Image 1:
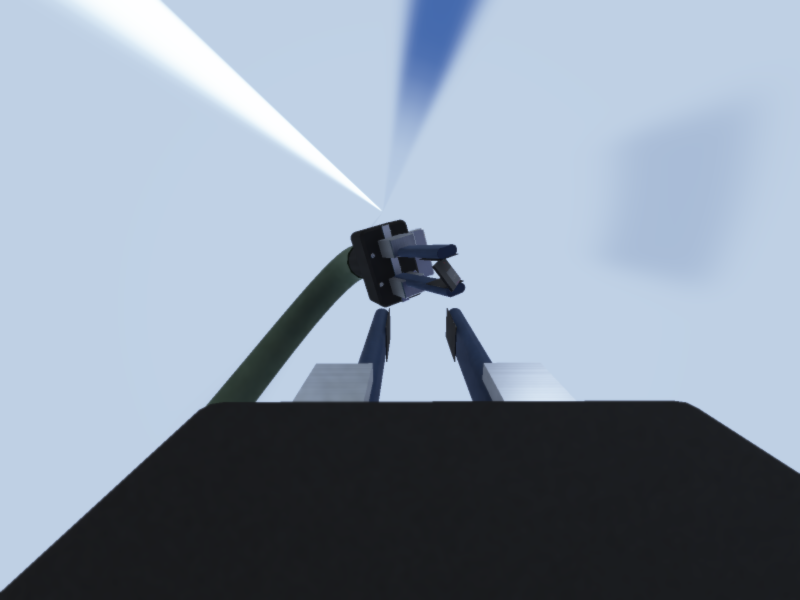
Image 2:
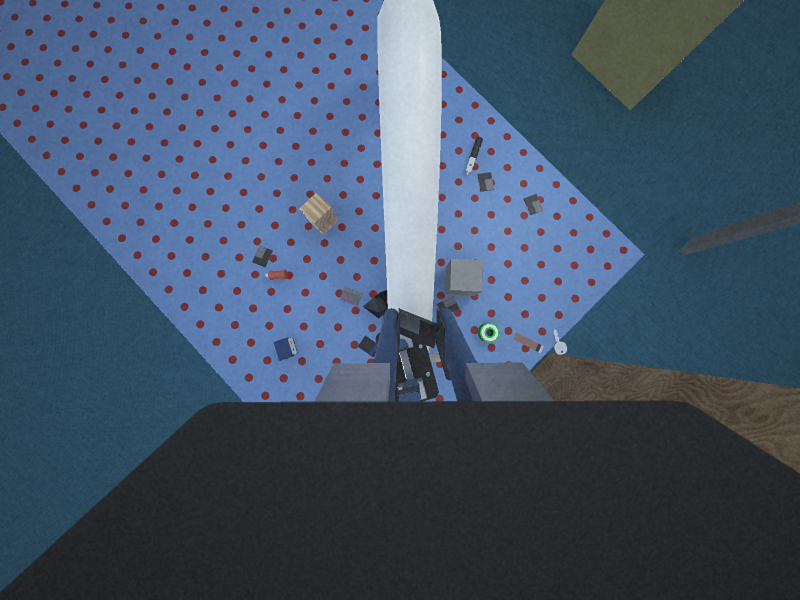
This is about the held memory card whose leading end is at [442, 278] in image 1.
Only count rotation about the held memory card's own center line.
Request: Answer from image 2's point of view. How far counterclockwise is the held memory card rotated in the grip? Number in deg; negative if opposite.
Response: -25

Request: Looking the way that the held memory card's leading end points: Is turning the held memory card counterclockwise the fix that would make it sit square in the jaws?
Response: Yes

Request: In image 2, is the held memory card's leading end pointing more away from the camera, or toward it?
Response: Away
